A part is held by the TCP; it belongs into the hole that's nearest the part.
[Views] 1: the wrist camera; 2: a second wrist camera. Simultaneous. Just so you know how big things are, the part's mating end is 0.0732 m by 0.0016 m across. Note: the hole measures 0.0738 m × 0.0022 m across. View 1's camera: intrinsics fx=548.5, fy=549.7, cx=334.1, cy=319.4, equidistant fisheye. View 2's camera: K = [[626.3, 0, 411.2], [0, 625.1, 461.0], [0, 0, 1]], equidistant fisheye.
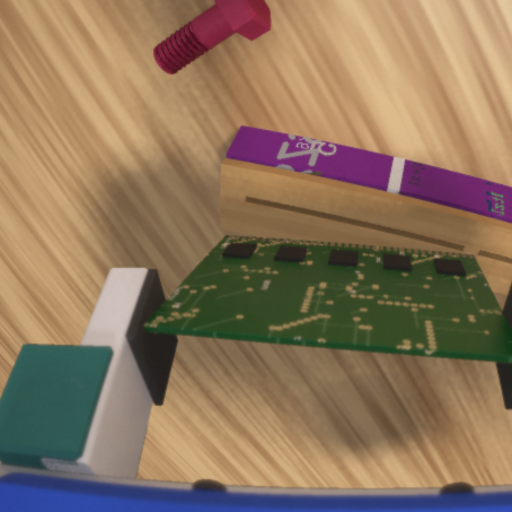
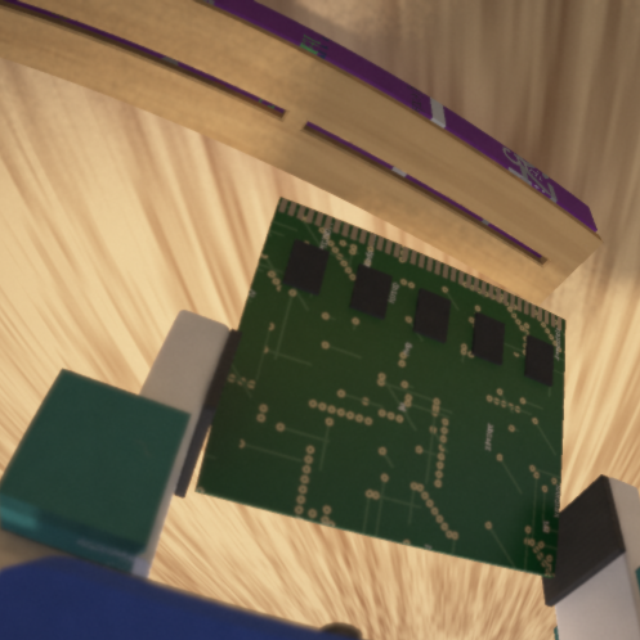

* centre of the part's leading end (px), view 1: [348, 246]
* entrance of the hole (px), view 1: [354, 223]
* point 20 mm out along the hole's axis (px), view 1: [344, 262]
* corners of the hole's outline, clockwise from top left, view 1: [247, 197], [461, 246], [459, 251], [247, 203]
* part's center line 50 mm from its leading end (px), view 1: [336, 316]
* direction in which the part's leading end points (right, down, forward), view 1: [0.08, -0.41, 0.91]
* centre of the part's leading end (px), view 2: [434, 260]
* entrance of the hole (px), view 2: [438, 197]
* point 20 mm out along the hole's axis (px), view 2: [453, 241]
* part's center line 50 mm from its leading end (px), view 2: [405, 473]
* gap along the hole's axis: 19.9 mm
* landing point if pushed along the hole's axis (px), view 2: [422, 215]
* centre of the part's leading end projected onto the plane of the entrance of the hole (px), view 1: [358, 208]

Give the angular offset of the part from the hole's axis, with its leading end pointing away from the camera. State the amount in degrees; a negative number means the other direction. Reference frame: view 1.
22

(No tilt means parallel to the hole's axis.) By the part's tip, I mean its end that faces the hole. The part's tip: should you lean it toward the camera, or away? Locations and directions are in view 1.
toward

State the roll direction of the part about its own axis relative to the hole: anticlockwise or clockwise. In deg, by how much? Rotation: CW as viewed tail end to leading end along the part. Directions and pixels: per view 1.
anticlockwise, 8°

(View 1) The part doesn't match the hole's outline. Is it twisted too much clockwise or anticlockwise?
anticlockwise

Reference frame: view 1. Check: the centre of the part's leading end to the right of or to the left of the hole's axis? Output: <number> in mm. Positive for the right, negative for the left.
0.1

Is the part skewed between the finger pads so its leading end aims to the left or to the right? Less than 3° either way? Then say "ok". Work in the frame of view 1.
right

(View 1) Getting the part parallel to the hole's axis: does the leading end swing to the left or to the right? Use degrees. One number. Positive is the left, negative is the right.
-1

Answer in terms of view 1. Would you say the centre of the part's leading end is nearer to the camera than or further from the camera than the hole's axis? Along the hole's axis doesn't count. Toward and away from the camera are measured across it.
nearer

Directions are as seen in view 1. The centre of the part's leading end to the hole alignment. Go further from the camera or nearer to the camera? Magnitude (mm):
further, 6.3 mm

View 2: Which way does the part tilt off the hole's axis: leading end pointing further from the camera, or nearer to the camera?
nearer

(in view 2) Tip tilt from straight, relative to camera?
13° toward the camera.
